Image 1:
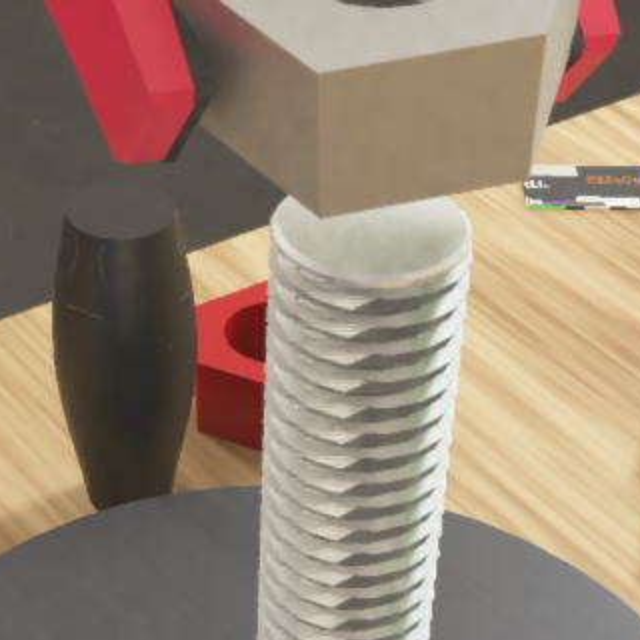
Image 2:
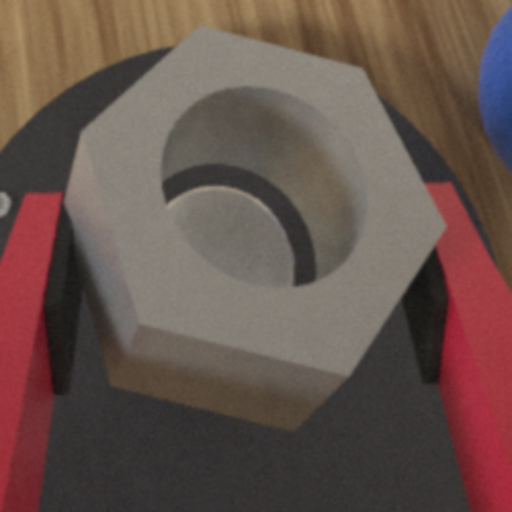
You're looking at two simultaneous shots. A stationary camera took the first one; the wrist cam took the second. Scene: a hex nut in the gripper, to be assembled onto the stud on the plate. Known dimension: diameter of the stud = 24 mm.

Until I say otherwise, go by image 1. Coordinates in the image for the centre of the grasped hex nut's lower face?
(378, 73)

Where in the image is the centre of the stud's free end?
(372, 222)

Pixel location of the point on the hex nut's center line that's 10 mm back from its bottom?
(380, 2)

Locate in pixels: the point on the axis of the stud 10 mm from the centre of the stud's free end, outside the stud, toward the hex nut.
(378, 145)

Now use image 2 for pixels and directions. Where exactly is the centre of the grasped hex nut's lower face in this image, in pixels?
(225, 251)

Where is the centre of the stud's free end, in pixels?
(216, 264)

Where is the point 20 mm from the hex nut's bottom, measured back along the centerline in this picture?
(264, 181)

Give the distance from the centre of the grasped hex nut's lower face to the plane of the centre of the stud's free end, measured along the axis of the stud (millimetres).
18.1 mm

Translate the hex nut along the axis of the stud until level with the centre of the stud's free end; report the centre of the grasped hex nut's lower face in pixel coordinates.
(216, 273)

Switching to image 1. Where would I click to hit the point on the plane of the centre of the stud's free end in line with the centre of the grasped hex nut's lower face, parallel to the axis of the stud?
(368, 216)

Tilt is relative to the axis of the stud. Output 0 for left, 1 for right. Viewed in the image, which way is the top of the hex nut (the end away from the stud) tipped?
0

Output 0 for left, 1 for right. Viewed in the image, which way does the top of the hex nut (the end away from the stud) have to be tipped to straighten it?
1

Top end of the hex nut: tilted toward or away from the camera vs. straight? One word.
toward

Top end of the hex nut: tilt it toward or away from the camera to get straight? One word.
away

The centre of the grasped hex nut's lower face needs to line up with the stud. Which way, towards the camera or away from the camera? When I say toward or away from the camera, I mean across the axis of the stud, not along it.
towards

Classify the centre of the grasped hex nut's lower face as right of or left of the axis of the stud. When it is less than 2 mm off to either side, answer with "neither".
neither
